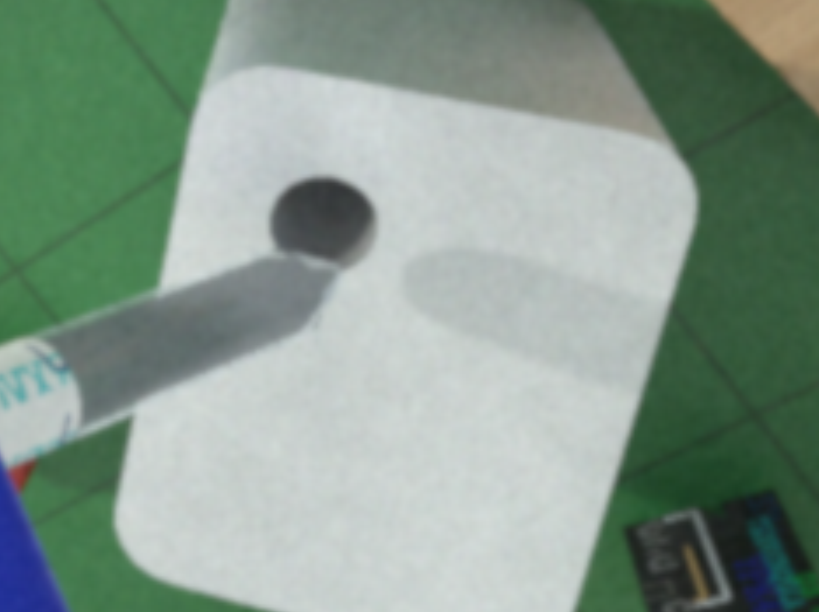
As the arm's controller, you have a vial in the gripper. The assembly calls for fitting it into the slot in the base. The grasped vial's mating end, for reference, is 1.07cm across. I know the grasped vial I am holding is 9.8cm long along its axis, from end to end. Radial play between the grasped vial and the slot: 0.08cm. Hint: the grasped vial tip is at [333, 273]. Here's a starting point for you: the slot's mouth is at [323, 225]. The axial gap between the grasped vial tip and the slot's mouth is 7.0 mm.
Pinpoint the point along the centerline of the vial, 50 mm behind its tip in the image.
[26, 397]

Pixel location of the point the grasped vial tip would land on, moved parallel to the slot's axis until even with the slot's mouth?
[333, 251]

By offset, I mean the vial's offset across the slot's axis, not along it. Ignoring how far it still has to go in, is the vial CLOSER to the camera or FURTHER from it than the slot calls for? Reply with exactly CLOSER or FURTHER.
FURTHER

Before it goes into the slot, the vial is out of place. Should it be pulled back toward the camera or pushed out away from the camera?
Pulled back

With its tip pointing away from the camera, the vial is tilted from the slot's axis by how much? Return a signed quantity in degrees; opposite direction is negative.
3

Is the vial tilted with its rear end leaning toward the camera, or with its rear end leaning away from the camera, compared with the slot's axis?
toward

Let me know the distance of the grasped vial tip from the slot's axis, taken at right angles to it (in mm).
3.5 mm
